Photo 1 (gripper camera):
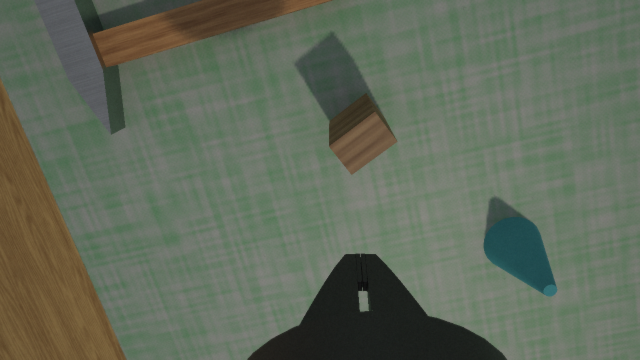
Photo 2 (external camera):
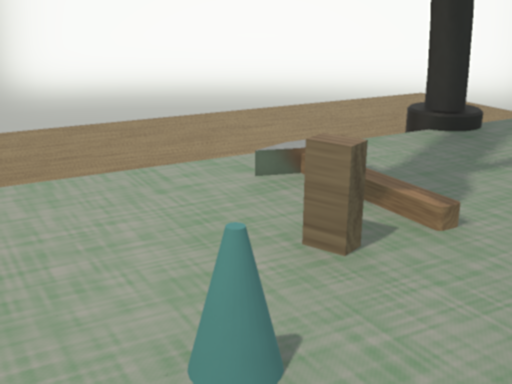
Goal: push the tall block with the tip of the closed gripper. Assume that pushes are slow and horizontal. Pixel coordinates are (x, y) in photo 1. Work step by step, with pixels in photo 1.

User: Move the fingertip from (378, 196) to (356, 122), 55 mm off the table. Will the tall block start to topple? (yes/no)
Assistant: Center of mass: (359, 130)
The push is 55 mm up, and the edge of the base is 12 mm past the center of mass.
Tipping takes table friction over about 0.2, and most tables have more.
Answer: yes
